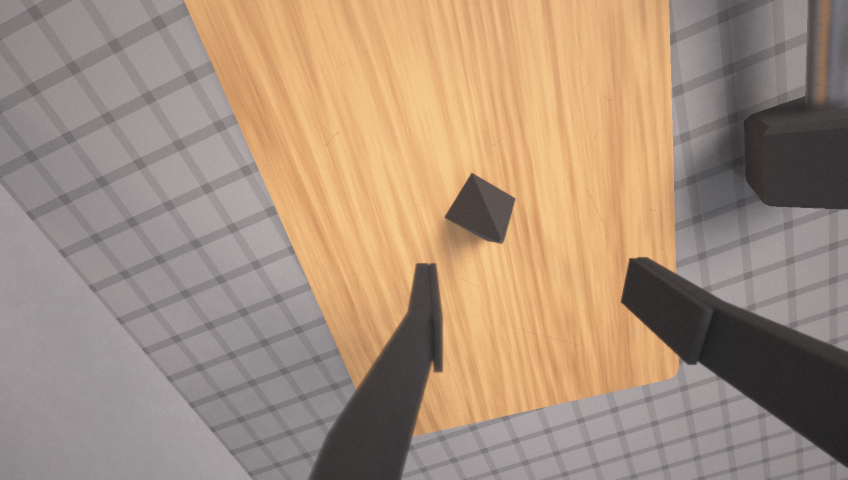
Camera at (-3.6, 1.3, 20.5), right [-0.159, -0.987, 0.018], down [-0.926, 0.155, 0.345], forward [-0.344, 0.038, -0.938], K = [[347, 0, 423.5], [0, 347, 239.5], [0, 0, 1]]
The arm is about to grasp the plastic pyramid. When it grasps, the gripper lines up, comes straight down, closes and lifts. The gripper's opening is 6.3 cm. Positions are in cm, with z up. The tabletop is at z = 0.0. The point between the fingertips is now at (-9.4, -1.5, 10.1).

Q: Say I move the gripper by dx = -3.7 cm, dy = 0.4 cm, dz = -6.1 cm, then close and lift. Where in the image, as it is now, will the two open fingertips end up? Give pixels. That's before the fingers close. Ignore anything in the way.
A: (433, 293) and (551, 290)

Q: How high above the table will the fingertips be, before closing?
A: 4.0 cm

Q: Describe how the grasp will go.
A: The fingers miss it, and close on air.

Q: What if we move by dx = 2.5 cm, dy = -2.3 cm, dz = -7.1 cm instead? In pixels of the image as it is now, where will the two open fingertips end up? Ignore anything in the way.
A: (467, 166) and (592, 163)

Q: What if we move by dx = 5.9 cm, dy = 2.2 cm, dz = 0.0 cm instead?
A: (327, 111) and (553, 106)

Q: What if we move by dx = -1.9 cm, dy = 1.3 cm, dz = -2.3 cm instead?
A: (409, 304) and (560, 300)

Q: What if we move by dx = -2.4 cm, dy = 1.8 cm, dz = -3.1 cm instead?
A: (400, 306) and (542, 302)

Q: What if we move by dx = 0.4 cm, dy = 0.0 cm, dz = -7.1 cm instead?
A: (428, 215) and (548, 212)

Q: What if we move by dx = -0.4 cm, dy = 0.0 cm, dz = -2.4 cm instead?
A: (434, 265) and (590, 261)

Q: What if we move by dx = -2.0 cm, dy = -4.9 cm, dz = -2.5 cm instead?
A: (557, 281) and (708, 277)

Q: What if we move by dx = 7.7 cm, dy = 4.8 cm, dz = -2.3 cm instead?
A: (250, 66) and (444, 62)
